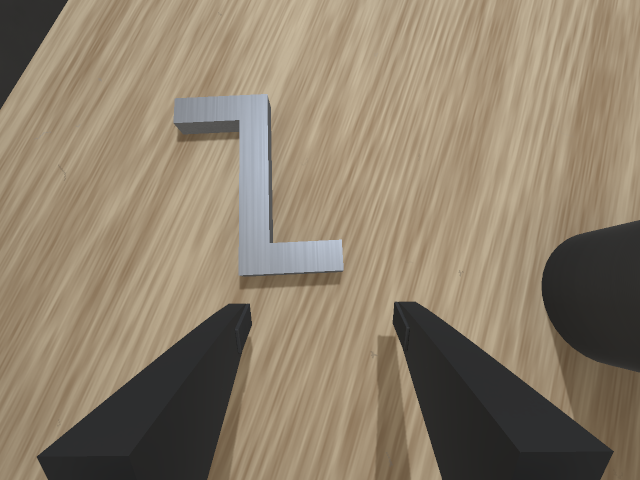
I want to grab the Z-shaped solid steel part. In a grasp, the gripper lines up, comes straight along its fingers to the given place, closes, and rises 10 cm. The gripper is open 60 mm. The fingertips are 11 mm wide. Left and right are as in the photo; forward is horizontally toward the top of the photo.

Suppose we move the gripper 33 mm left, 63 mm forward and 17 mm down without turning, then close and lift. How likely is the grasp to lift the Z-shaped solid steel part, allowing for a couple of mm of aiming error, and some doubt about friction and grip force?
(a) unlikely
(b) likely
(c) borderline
b

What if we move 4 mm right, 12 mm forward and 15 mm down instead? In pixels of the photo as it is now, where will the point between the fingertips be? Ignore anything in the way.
[329, 285]

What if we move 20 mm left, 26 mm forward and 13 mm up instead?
[272, 246]
